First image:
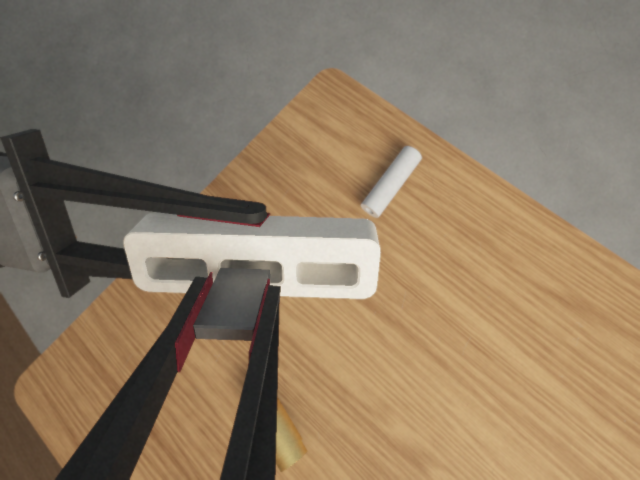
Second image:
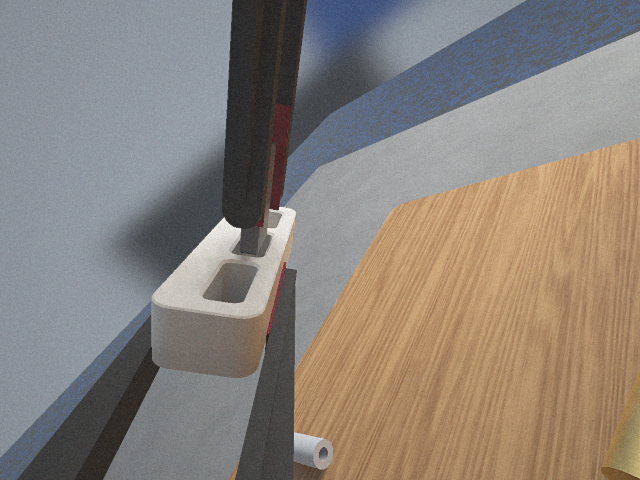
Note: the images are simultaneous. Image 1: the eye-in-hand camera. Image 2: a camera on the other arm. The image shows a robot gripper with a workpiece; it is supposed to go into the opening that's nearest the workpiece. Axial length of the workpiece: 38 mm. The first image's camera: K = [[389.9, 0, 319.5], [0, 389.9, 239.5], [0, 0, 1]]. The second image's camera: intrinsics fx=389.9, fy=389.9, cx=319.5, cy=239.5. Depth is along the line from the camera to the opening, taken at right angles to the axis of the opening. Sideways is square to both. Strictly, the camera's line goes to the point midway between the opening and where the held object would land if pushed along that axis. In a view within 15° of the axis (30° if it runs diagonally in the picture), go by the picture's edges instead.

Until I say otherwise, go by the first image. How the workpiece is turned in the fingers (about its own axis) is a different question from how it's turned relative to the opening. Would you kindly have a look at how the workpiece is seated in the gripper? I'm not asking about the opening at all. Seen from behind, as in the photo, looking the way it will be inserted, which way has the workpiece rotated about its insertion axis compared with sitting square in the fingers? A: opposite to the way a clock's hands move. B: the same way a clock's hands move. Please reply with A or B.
A
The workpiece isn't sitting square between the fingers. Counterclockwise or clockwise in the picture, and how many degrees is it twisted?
Counterclockwise, 6°
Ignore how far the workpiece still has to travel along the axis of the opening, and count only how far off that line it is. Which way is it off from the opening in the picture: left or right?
Left
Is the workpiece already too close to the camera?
No
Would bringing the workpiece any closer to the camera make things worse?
No
